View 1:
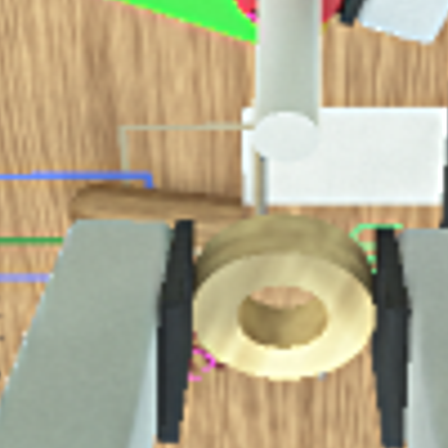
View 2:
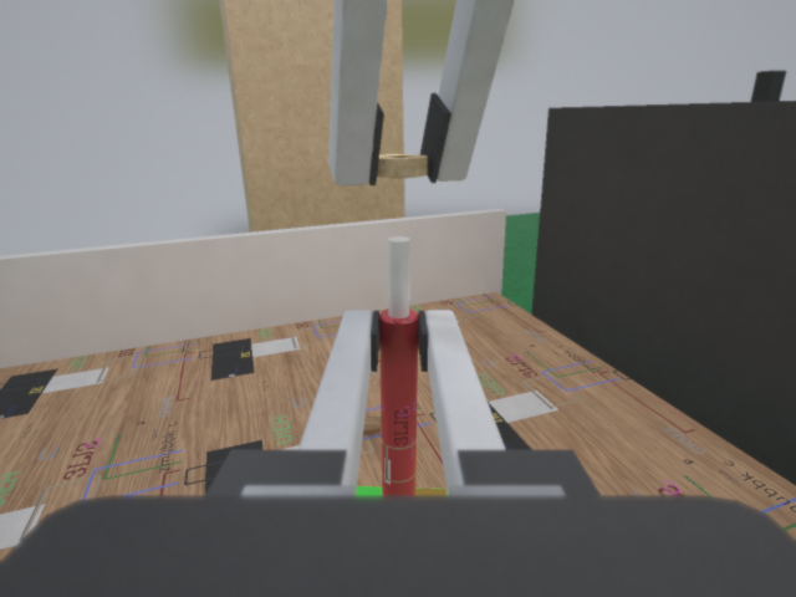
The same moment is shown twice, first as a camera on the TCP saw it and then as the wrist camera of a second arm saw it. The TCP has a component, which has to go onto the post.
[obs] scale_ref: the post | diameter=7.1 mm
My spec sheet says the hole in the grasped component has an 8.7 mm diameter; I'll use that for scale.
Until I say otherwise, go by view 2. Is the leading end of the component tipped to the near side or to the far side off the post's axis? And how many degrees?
0 degrees
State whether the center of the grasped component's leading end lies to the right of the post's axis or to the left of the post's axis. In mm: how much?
0.0 mm
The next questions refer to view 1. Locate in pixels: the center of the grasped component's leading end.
(283, 275)
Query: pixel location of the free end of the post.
(286, 137)
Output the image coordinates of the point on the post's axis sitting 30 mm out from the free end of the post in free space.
(282, 352)
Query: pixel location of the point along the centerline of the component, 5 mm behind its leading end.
(282, 314)
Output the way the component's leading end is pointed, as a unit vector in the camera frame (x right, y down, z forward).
[0.02, -0.65, 0.76]
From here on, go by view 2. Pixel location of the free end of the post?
(398, 239)
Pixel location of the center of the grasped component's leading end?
(398, 174)
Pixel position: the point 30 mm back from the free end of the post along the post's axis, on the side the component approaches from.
(398, 141)
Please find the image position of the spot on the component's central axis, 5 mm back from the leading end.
(398, 158)
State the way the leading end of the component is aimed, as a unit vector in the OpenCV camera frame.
[0.00, 0.94, 0.34]
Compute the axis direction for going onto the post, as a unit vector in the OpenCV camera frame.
[0.00, 0.94, 0.34]
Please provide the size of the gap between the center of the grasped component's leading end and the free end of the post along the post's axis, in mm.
20.2 mm
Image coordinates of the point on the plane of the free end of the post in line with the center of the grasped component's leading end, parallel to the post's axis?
(398, 239)
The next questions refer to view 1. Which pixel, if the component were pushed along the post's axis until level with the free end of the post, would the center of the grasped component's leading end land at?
(286, 137)
